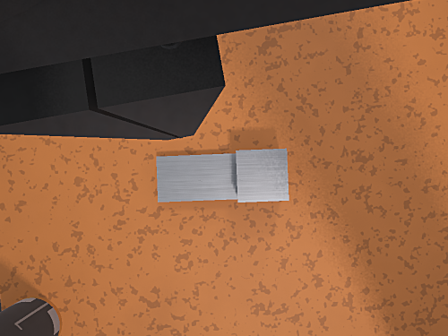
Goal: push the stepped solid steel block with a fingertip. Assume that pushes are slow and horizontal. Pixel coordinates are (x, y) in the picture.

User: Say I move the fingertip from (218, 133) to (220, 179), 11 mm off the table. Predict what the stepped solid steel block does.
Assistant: It slides, and turns counterclockwise by about 35° (seen from above).
